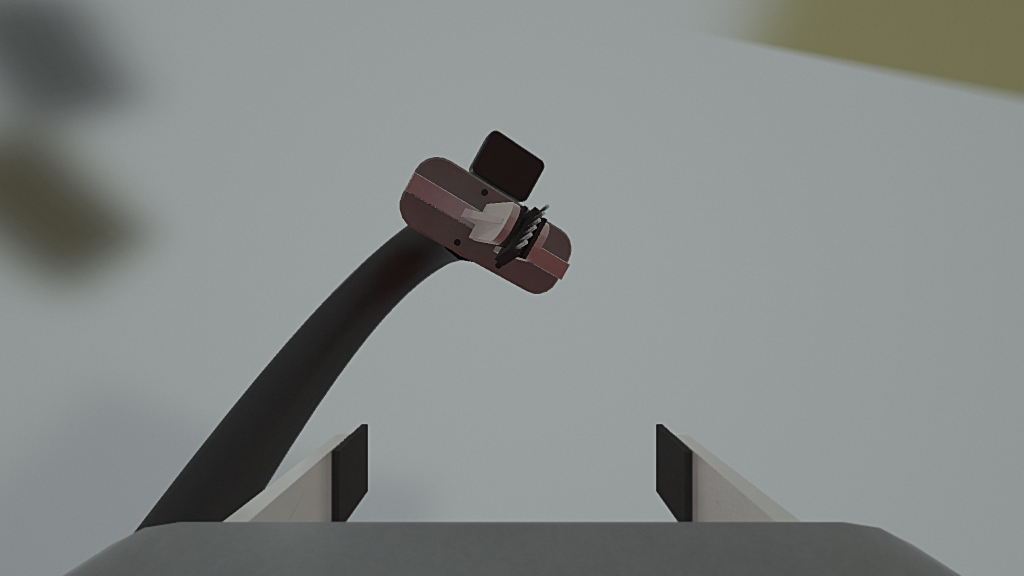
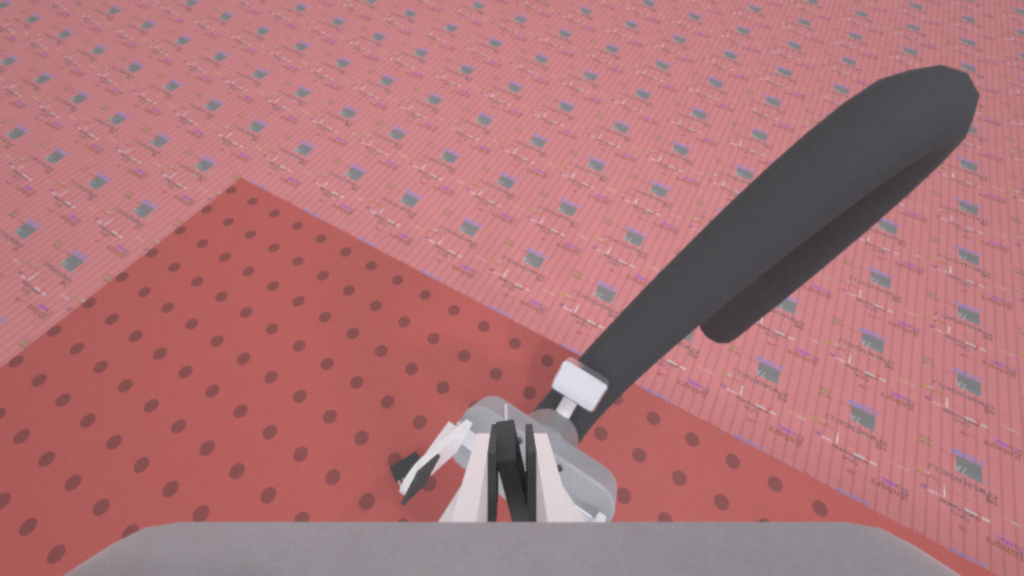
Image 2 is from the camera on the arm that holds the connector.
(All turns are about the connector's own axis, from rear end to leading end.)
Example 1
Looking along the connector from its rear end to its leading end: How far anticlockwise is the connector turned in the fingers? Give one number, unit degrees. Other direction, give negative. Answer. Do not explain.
9
